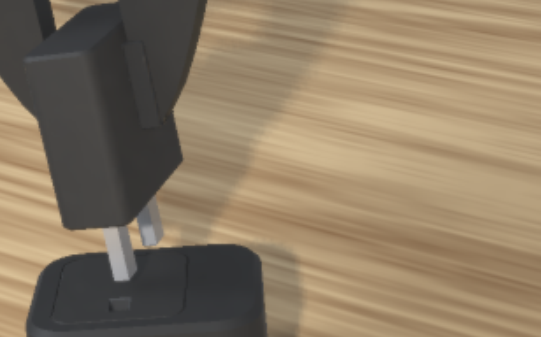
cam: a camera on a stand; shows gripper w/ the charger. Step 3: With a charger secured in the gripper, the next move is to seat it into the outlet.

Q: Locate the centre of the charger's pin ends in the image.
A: (140, 259)

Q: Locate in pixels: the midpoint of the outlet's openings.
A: (121, 286)

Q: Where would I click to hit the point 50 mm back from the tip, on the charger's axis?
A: (98, 76)

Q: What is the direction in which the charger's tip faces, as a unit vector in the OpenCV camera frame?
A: [0.21, 0.93, 0.29]

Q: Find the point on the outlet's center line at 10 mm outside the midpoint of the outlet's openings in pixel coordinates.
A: (117, 250)

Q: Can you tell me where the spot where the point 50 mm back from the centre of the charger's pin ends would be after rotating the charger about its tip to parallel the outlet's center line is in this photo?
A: (120, 74)

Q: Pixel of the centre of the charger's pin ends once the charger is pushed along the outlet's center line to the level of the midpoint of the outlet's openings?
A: (141, 270)

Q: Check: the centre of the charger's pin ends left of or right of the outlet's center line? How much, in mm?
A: right, 5.6 mm

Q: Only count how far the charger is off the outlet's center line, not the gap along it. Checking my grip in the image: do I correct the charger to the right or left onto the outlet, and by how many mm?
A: Left, 5.6 mm

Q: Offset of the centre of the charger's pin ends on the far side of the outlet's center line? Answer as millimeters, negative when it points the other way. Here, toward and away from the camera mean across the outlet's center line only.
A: 9.3

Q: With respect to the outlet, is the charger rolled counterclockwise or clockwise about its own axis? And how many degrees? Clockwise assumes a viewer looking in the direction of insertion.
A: clockwise, 16.1°

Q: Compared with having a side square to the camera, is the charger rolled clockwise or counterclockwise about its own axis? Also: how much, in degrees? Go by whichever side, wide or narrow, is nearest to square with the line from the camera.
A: clockwise, 23.9°

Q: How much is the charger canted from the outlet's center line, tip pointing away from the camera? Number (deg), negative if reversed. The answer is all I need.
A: -1.2

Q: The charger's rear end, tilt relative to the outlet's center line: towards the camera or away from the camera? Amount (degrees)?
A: away, 1.2°

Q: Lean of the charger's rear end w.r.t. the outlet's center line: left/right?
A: left

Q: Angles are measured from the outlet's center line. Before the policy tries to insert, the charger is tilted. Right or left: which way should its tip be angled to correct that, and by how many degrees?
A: Left, 6.4 degrees
